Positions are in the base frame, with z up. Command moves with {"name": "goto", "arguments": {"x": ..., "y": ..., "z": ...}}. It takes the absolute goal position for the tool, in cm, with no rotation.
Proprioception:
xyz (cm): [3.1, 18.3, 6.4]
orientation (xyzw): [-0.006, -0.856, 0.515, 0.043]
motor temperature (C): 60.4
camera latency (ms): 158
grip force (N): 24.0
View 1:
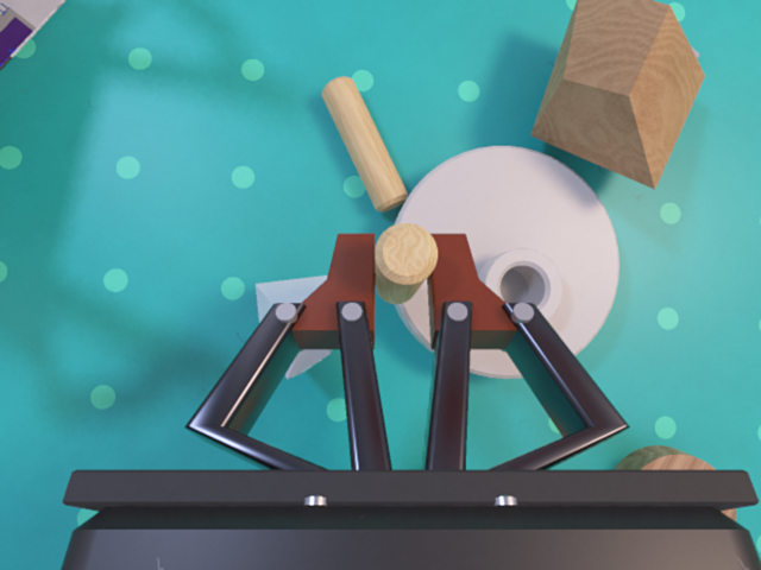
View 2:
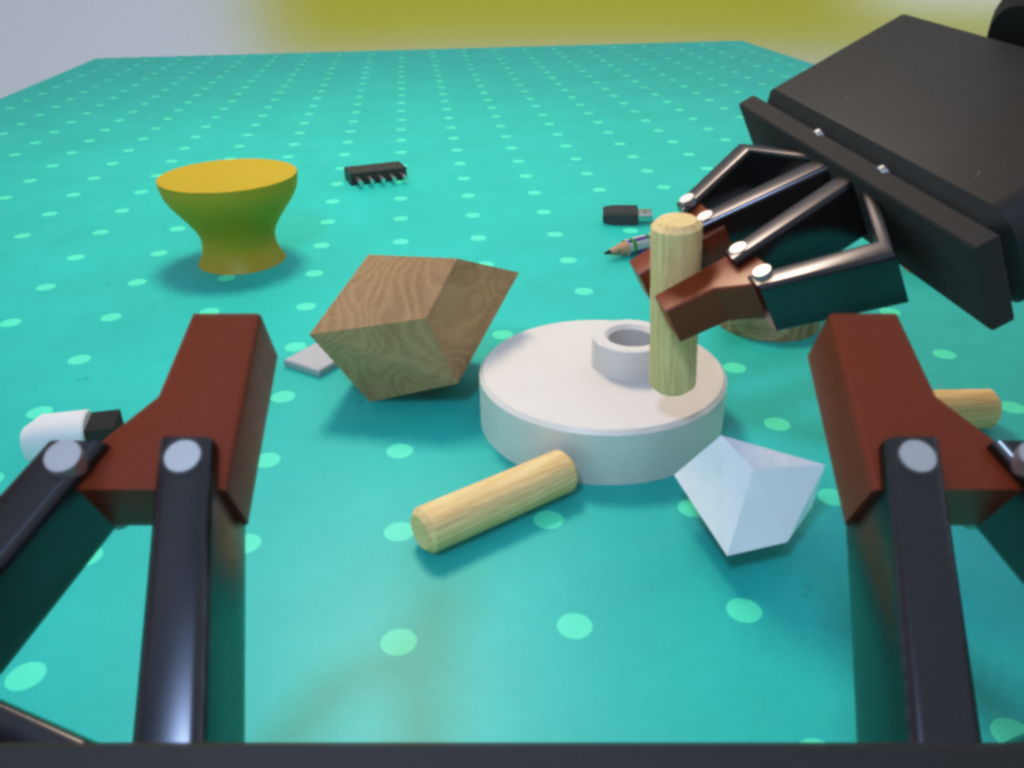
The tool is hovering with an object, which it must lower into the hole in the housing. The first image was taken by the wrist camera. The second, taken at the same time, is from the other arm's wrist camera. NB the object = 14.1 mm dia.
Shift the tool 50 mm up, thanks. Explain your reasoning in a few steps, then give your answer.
Now at [3.1, 18.3, 6.4]
Move by [0.0, 0.0, 5.0]
x: 3.1 + 0.0 = 3.1
y: 18.3 + 0.0 = 18.3
z: 6.4 + 5.0 = 11.4
Answer: {"name": "goto", "arguments": {"x": 3.1, "y": 18.3, "z": 11.4}}
